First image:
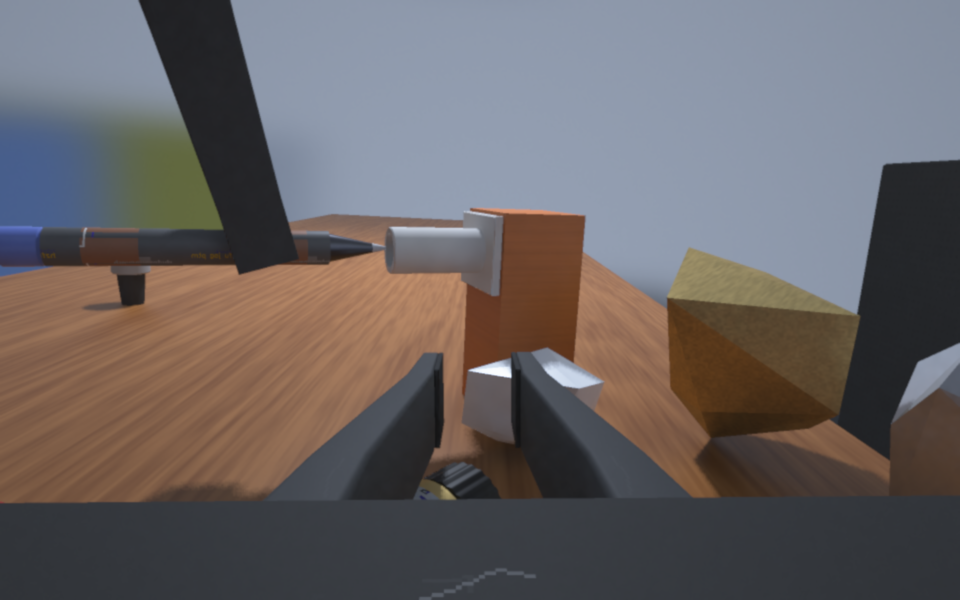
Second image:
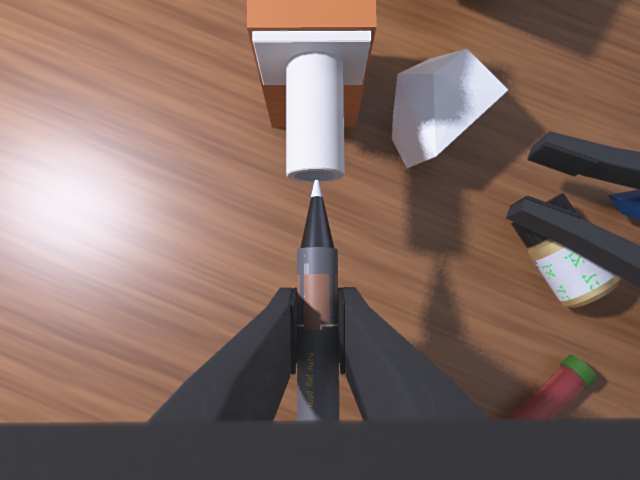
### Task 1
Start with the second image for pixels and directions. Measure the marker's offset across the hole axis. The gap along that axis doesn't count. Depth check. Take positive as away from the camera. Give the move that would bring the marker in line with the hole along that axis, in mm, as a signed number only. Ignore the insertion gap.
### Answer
+1.0
